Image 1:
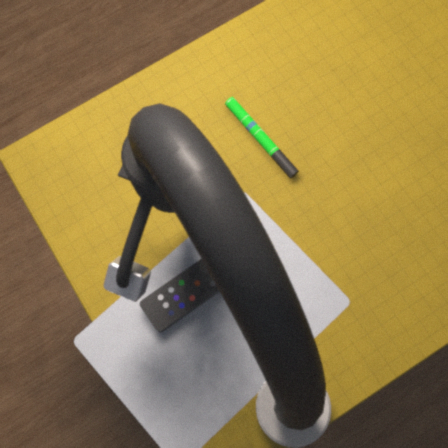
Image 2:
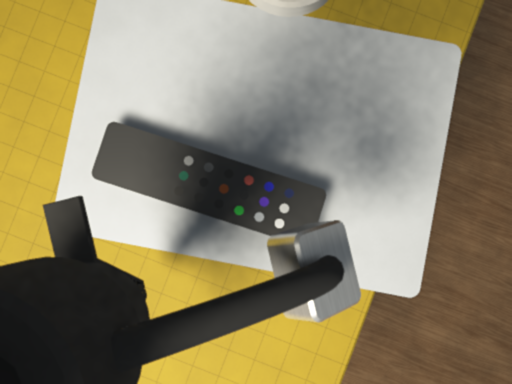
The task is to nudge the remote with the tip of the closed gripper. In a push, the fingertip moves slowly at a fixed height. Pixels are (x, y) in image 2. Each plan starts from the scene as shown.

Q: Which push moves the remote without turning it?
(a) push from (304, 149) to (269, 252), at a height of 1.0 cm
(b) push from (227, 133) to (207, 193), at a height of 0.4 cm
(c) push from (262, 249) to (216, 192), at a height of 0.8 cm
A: (b)

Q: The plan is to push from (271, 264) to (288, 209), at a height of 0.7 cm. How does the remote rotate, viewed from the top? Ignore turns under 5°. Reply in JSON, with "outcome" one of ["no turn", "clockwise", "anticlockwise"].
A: {"outcome": "anticlockwise"}

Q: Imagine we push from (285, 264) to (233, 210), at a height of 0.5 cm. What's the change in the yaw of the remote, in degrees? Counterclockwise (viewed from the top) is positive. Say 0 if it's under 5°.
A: 13

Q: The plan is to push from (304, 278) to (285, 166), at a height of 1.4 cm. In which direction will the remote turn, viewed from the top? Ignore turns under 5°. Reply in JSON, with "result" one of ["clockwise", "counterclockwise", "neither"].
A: {"result": "counterclockwise"}

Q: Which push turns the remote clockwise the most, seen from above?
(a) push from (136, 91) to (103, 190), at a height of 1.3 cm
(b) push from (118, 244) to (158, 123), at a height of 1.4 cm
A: (b)

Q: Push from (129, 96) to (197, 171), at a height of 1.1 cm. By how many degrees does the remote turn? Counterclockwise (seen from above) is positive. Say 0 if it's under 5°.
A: 16
